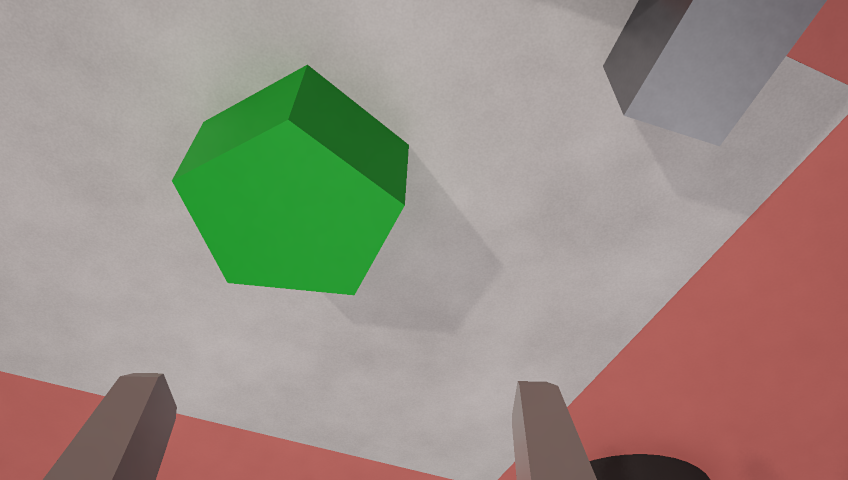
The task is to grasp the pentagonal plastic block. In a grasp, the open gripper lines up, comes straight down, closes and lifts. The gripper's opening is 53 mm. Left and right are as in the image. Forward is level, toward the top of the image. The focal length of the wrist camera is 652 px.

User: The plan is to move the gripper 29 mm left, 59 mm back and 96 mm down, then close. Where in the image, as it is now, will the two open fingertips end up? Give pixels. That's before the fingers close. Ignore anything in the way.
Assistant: (221, 257) and (384, 261)

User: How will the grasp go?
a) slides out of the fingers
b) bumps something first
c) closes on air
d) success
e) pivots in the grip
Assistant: d

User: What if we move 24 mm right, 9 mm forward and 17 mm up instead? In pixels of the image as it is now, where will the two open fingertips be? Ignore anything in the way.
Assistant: (303, 464) and (728, 474)
